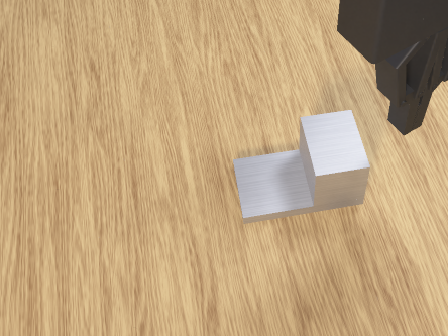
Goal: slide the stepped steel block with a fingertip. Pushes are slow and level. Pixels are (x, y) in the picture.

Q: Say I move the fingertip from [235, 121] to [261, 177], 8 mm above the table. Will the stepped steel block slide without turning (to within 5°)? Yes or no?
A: No
